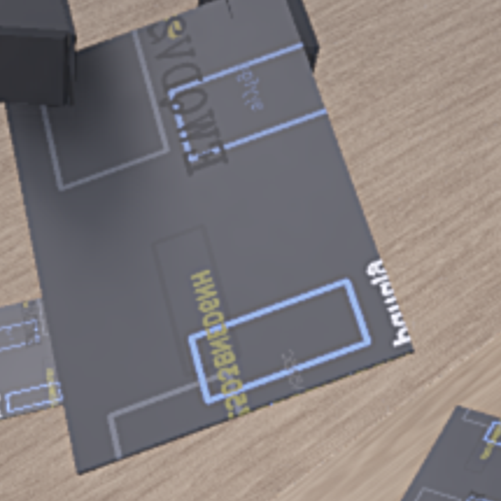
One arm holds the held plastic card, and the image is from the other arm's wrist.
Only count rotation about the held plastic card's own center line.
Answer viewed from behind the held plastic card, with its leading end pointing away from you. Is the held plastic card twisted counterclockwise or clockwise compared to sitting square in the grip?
Clockwise
